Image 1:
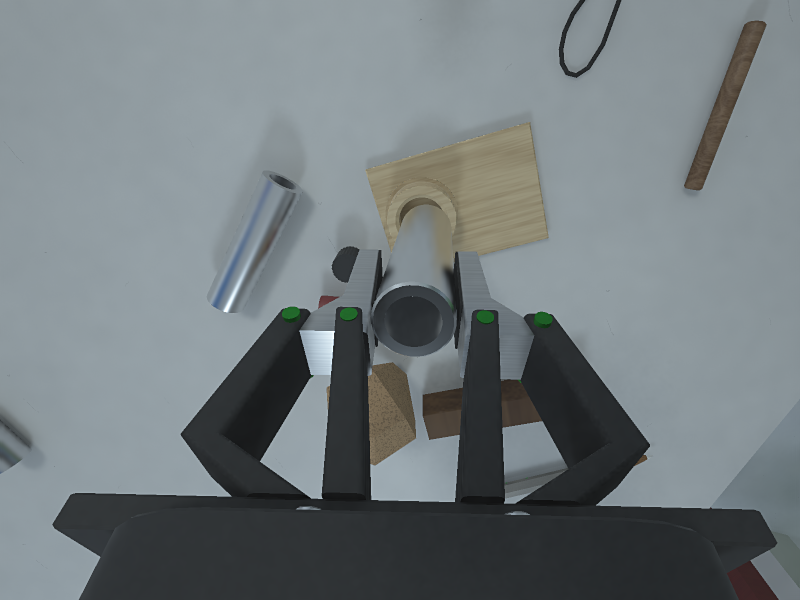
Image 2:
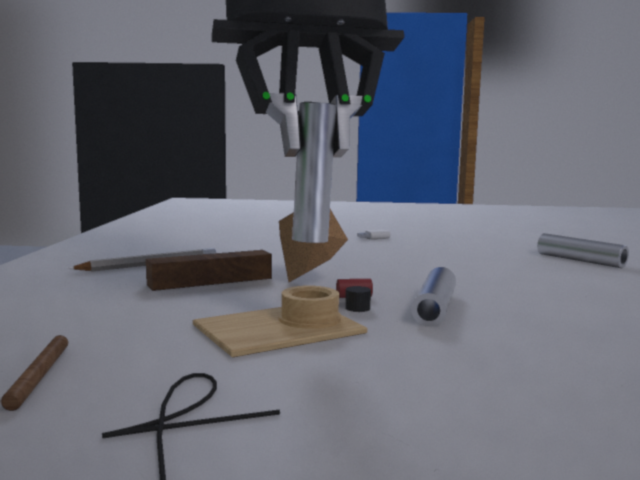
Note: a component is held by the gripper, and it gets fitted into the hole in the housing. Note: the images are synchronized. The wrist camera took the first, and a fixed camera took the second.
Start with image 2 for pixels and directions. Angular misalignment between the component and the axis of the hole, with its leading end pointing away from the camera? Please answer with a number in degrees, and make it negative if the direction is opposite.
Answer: -2
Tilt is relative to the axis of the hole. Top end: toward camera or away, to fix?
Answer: toward
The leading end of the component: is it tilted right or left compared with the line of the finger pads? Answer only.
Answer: Left
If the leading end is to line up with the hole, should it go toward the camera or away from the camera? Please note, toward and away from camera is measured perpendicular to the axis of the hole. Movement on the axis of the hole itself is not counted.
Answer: Away
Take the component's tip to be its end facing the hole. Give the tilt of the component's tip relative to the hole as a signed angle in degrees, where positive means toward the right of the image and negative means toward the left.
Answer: -2°
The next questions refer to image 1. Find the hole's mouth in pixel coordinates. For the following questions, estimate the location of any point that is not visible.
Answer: (421, 221)
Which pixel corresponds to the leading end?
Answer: (426, 229)
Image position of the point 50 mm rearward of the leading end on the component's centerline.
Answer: (420, 270)
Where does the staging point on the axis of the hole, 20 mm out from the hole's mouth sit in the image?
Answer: (421, 230)
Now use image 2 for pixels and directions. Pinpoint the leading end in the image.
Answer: (310, 239)
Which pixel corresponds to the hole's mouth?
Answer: (310, 292)
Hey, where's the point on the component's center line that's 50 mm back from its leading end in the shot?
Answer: (314, 163)
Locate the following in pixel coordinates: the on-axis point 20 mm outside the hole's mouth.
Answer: (310, 263)
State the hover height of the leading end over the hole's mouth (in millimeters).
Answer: 36.9 mm
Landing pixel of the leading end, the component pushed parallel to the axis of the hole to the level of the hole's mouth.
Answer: (309, 294)
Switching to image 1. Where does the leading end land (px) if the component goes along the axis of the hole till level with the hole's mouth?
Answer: (425, 211)
